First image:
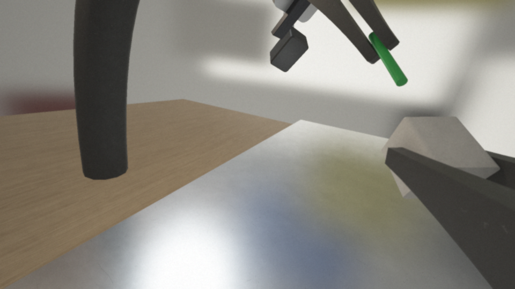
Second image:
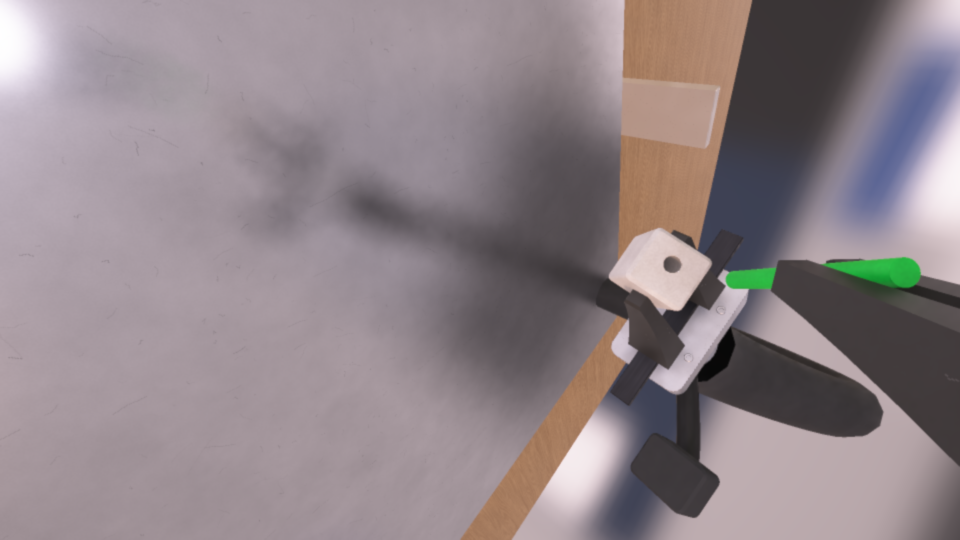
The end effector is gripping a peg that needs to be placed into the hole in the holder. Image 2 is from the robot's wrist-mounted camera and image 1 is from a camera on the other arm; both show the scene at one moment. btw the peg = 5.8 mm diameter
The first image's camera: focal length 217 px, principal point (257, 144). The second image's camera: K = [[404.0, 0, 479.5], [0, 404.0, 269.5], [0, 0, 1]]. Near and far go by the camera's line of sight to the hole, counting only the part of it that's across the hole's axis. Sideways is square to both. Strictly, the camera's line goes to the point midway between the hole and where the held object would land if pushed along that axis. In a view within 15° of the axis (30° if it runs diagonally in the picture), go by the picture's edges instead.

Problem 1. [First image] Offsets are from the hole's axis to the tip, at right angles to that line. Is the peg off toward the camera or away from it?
toward
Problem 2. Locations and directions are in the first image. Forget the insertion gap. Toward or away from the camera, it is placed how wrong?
Too much toward the camera
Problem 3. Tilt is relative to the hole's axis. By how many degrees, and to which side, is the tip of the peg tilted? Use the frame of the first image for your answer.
2.3° to the left
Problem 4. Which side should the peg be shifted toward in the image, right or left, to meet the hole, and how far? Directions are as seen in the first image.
Left, 6.7 mm
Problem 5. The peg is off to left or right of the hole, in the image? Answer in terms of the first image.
Right
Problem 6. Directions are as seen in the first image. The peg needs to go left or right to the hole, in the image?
Left
